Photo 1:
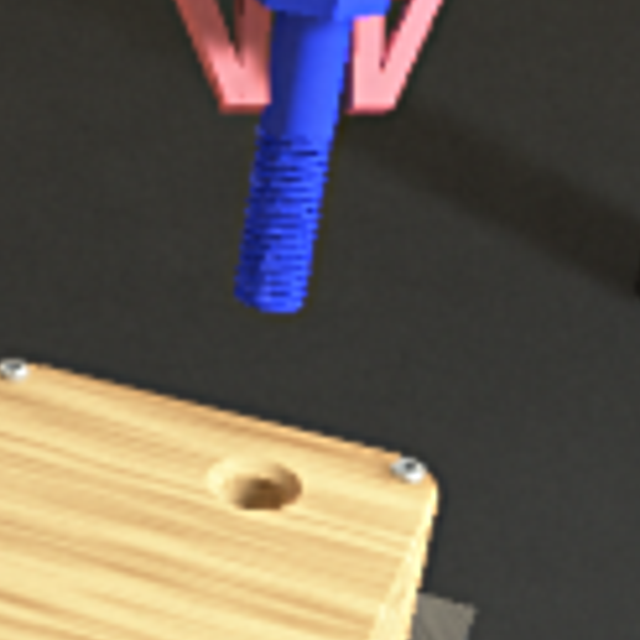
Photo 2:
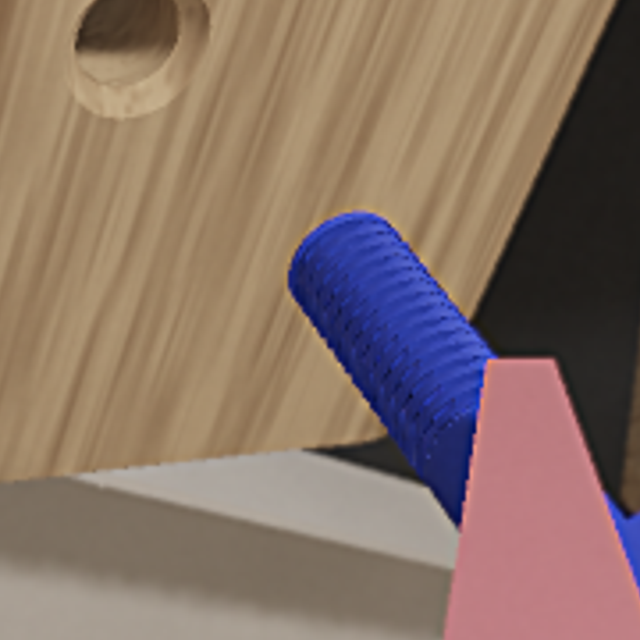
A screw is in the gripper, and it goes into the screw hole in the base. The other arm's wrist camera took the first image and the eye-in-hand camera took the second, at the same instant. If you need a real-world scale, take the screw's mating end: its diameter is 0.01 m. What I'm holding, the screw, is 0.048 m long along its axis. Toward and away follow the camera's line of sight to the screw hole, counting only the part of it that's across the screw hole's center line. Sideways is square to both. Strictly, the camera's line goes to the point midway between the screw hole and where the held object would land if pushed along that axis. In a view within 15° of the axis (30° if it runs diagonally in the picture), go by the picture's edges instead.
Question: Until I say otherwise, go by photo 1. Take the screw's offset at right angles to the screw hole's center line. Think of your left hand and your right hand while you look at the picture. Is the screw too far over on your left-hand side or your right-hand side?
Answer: It's too far over on the left-hand side.

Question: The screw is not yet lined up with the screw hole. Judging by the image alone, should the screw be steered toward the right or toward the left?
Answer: Toward the right

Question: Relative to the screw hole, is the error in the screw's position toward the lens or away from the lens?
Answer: Toward the lens

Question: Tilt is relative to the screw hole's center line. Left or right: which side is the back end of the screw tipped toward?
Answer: Right

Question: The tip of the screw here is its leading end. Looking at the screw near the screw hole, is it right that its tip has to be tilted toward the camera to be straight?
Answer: No

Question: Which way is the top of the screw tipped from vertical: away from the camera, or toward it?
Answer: away

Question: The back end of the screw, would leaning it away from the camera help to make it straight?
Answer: No
